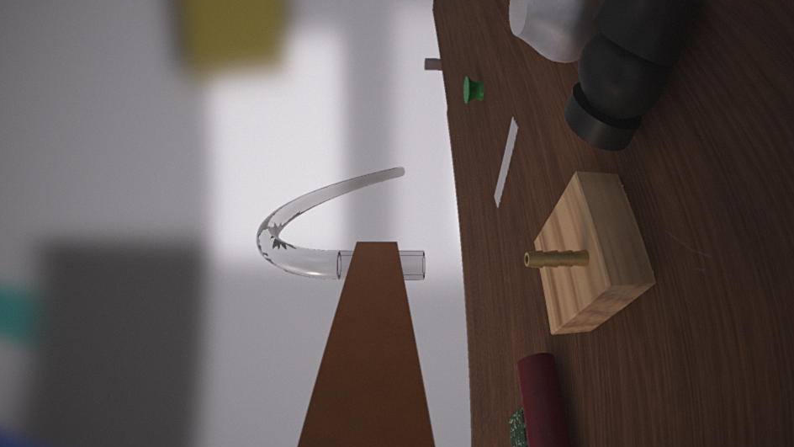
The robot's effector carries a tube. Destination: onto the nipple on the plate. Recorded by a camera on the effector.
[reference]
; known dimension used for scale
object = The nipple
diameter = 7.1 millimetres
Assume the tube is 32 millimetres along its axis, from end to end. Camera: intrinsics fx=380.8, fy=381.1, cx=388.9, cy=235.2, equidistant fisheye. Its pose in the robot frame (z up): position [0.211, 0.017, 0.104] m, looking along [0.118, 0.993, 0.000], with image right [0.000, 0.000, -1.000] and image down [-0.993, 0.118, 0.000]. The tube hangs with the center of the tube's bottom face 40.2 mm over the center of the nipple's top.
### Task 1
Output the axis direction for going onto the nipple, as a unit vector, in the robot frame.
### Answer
[0.00, 0.00, -1.00]
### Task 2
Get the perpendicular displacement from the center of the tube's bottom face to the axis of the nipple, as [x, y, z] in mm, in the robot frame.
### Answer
[1.7, -2.8, 0.0]
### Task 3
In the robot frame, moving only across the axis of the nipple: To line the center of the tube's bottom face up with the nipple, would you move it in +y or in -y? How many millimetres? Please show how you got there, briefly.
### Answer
Move down in the image ≈ -1.8 mm, along [-1.00, 0.05, 0.00]
Move away from the camera ≈ -2.7 mm, along [0.05, 1.00, 0.00]
y: -1.8 × 0.05 + -2.7 × 1.0 = -2.8 mm
So: -y, 2.8 mm
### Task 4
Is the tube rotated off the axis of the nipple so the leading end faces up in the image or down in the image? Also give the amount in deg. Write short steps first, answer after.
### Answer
Leading end at (423, 265)
30 mm back along its center line: (344, 265)
If it were straight, that would be at (344, 265)
The difference has a component of 0.0 px up in the image
At about 2.64 px/mm, that's 0.0 / 2.64 = 0.0 mm
Its rear end leans asin(0.0 / 30) = 0° that way
So: 0°
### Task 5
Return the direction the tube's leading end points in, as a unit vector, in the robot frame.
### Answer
[0.00, 0.00, -1.00]
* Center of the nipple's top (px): (526, 259)
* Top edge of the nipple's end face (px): (526, 252)
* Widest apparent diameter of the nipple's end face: 14 px
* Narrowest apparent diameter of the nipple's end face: 5 px
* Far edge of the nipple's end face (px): (524, 259)
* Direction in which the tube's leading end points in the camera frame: [1.00, 0.00, 0.00]
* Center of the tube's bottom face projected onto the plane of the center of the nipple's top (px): (524, 264)
